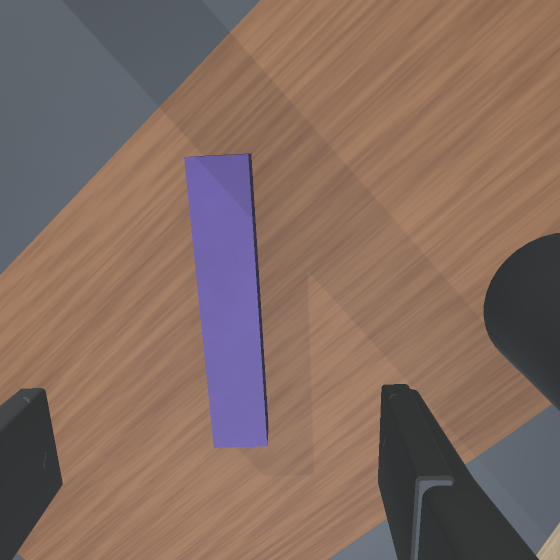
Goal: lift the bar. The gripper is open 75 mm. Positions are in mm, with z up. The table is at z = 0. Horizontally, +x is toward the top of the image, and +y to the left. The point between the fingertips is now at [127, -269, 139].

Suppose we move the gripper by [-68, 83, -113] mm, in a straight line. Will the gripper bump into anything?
No
